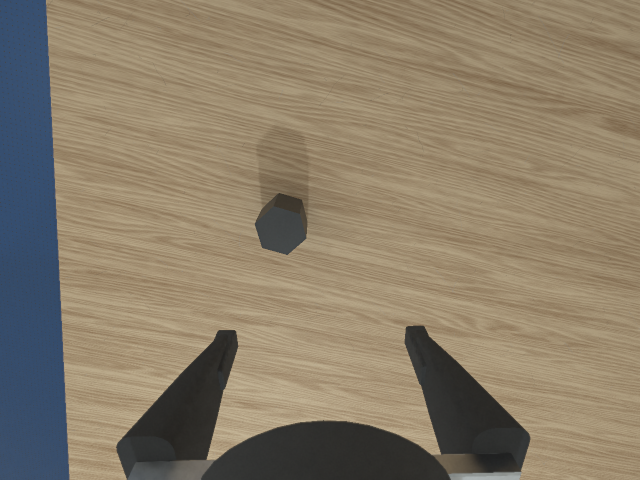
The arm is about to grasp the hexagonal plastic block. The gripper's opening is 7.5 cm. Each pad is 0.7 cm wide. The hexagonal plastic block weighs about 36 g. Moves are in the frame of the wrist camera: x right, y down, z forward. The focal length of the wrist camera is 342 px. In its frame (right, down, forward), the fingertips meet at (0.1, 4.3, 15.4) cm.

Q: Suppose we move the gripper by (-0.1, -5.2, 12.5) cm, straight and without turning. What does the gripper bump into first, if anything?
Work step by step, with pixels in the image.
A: Path of the gripper's tip: (321, 336) to (318, 229)
Height above the table: 15.3 cm to 1.8 cm
After 11.6 cm, a finger hits the hexagonal plastic block at (259, 234).
Answer: The hexagonal plastic block
